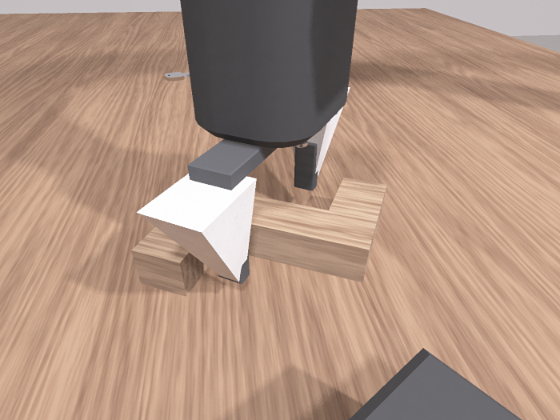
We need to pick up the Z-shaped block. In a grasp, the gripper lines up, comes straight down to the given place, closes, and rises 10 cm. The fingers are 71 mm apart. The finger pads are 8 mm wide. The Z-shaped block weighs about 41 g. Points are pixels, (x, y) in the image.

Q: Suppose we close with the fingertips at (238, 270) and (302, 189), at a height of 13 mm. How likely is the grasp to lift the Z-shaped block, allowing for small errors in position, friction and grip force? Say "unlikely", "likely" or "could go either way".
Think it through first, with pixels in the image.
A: Way in: clear.
The fingers overlap it by 6 mm from their tips.
Width at the pads: 23 mm
Once gripped, the pads press on it about 5° from head-on.
Weight: about 41 g
Center of mass: (274, 229), 0 mm horizontally from the middle of where it's gripped
The pads can hold that.
Answer: likely
